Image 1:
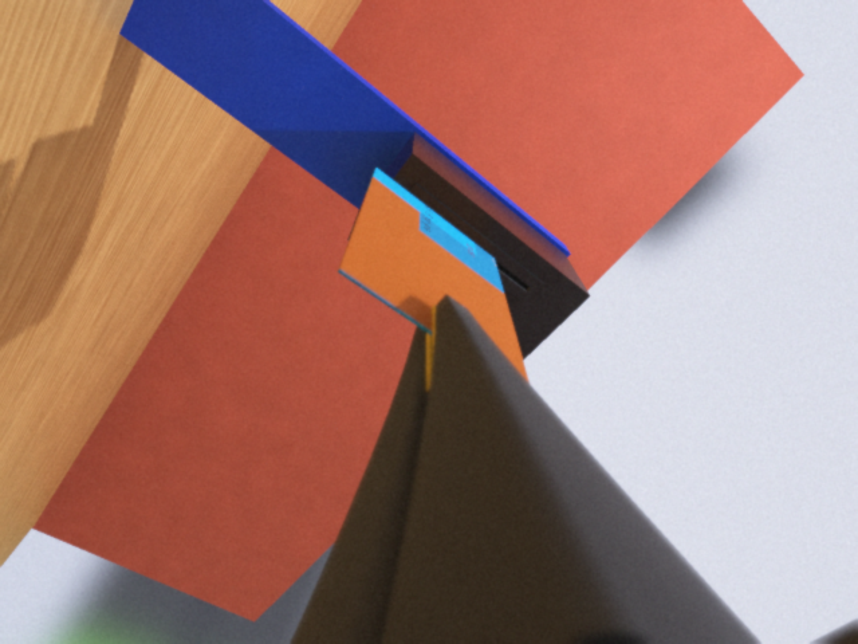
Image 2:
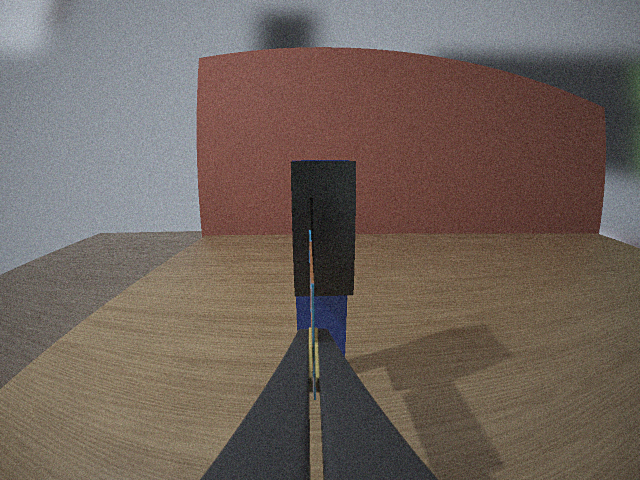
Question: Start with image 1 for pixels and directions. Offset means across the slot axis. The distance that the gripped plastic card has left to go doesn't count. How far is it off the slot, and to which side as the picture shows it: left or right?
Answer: 11.7 mm to the left
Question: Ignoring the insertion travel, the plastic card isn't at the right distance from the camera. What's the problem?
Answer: It's too close to the camera.
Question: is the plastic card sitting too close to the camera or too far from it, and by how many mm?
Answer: too close to the camera, 15.1 mm
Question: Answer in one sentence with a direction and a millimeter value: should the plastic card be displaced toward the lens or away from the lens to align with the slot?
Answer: It should be displaced 15.1 mm away from the lens.
